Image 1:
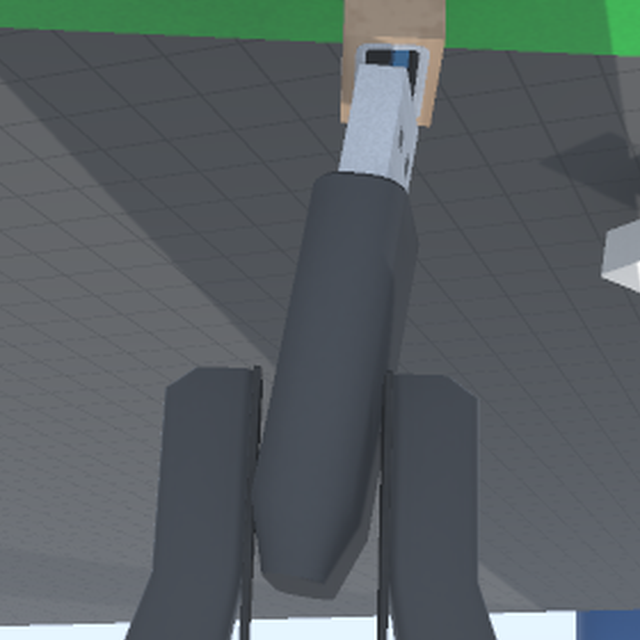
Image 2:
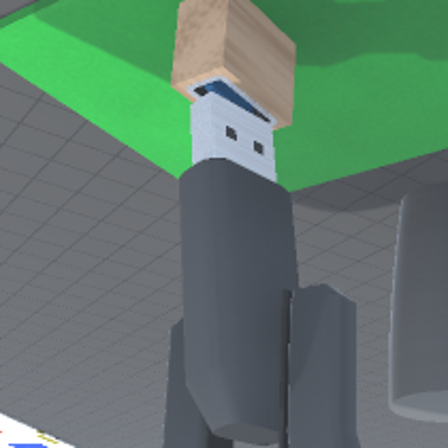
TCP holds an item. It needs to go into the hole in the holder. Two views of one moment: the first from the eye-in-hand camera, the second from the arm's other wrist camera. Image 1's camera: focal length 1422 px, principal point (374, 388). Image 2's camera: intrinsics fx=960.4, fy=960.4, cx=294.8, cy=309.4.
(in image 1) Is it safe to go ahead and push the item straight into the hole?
No. Swing the item's back end 8° right, pivoting on its tip. Roll it 10° clockwise, as seen from its back end. Then slide it straight in.
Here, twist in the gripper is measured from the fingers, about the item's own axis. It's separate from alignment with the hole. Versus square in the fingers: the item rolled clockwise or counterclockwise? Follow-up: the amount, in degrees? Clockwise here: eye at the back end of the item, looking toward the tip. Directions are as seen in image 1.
10° counterclockwise
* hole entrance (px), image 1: (389, 83)
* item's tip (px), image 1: (390, 97)
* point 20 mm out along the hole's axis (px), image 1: (385, 278)
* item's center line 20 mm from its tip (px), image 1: (354, 290)
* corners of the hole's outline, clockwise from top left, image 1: (366, 48), (420, 50), (410, 115), (361, 113)
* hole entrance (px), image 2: (233, 105)
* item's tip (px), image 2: (231, 114)
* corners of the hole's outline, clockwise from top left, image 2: (191, 89), (220, 78), (272, 121), (245, 130)
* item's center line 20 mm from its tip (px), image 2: (239, 236)
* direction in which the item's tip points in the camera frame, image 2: [-0.08, -0.90, 0.43]
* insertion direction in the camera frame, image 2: [0.04, -0.93, 0.36]
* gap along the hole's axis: 1.5 mm
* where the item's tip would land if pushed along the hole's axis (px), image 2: (232, 105)
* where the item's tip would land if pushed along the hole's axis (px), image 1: (390, 83)
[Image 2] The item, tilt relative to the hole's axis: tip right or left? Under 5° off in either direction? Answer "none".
left
